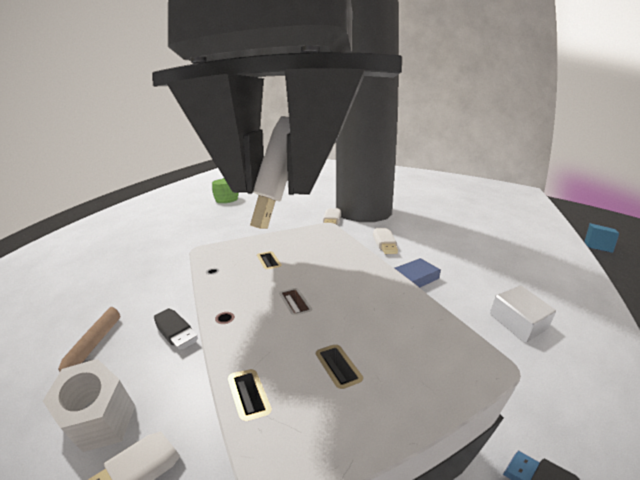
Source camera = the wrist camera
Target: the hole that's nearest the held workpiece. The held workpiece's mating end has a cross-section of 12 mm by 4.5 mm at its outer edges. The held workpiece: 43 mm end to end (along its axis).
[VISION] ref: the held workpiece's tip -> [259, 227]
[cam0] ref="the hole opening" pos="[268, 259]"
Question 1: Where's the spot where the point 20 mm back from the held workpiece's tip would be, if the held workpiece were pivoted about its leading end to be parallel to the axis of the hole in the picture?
[254, 177]
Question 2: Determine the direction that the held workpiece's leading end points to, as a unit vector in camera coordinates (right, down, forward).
[-0.28, 0.96, 0.05]
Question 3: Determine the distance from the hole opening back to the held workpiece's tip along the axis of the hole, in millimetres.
14
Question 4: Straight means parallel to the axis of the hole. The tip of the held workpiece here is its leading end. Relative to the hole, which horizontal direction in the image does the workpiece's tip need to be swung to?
Right
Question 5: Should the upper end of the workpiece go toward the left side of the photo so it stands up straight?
Yes
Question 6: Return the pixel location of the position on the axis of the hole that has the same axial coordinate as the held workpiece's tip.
[265, 228]
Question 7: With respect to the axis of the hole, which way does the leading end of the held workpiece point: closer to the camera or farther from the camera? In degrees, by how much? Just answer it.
18° closer
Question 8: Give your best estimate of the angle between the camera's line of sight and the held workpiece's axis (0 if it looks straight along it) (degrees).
86
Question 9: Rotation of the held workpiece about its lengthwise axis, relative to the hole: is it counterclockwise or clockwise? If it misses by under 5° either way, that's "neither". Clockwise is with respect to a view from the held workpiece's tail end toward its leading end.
clockwise
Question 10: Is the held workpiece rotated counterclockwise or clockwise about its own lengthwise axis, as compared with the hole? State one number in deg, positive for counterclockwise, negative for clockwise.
-32
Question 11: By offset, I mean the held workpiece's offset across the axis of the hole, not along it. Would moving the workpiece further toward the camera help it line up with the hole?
Yes
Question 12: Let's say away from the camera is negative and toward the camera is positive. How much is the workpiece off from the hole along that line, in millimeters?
-2 mm
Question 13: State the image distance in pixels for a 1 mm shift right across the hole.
2.5
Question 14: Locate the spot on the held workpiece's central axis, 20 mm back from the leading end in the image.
[273, 178]
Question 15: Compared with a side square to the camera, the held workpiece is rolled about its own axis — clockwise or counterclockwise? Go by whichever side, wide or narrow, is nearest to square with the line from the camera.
clockwise
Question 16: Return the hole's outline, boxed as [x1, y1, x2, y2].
[259, 252, 279, 268]
